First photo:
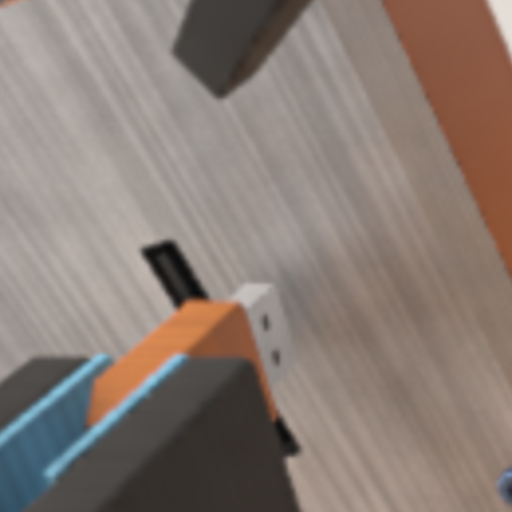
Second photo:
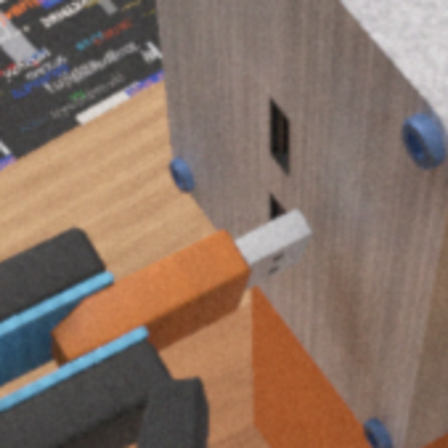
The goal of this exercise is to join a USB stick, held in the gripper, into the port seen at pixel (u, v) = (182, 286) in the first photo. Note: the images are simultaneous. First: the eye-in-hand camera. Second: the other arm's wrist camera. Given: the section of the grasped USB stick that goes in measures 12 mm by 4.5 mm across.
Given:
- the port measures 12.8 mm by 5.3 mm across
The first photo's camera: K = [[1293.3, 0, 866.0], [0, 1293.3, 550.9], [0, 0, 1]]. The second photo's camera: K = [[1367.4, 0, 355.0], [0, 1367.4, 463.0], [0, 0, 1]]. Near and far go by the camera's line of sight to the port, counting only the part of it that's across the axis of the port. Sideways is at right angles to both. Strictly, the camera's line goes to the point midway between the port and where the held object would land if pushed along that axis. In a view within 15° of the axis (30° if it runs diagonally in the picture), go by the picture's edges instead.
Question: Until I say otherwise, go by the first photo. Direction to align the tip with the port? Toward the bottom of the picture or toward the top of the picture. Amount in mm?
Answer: Up, 11.3 mm
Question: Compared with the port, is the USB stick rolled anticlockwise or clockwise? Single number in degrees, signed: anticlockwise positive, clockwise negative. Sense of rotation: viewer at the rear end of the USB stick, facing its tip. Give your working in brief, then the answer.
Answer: Across its tip, its midline runs from (260, 283) to (283, 361)
Matched to the port, that would run from (249, 284) to (294, 360)
So it's rolled about 15° clockwise
Answer: -15
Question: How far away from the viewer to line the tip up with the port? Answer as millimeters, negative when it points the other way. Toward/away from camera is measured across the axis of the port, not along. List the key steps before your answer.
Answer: The first photo: tip at (272, 323), port at (182, 286)
The second photo: tip at (299, 235), port at (279, 137)
Let g be the gap along the axis, d the offset away from the first photo's camera, and s the offset downward in the first photo
s ≈ 11.3 mm
In the first photo it looks -5.1 mm out along the axis: 0.6 g + 0.8 d - 0.04 s = -5.1
In the second photo it looks 3.6 mm out along the axis: 0.94 g + 0.29 d + 0.2 s = 3.6
Solving: g = 4.2 mm, d = -9.0 mm
Answer: 9.0
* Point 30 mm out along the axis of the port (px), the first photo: (67, 380)
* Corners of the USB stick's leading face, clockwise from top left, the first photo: (244, 283), (276, 283), (298, 361), (268, 361)
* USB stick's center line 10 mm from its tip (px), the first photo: (241, 353)
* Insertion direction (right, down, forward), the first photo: [0.04, -0.56, 0.83]
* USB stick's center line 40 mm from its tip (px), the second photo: (68, 354)
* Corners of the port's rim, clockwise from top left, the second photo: (270, 97), (289, 121), (288, 175), (270, 153)
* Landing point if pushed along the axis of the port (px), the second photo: (322, 223)
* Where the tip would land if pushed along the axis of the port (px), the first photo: (284, 310)
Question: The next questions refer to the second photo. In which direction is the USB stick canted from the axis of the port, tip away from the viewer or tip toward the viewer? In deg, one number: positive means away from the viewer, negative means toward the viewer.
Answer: 0
